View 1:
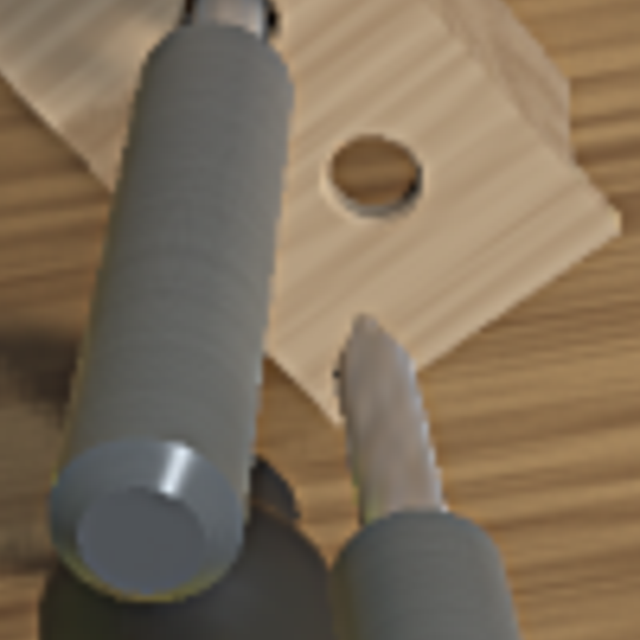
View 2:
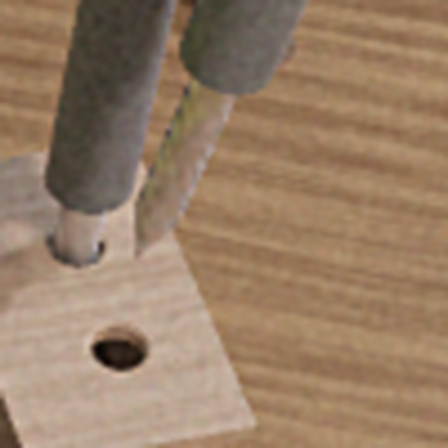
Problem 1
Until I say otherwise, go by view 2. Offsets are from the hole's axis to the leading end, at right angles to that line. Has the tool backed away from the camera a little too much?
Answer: No
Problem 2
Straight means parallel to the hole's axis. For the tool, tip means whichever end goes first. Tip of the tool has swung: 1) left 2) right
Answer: 1
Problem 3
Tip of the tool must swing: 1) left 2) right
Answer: 2
